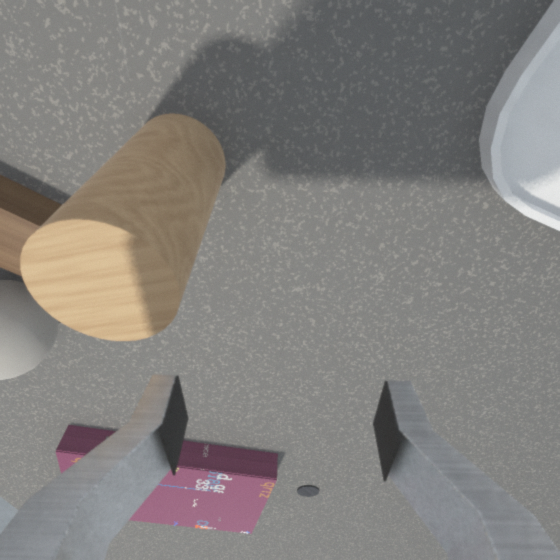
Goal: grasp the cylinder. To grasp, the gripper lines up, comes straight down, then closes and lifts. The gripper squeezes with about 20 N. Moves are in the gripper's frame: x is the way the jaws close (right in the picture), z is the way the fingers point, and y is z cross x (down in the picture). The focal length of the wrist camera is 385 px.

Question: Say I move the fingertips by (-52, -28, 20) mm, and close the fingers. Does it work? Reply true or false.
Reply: true
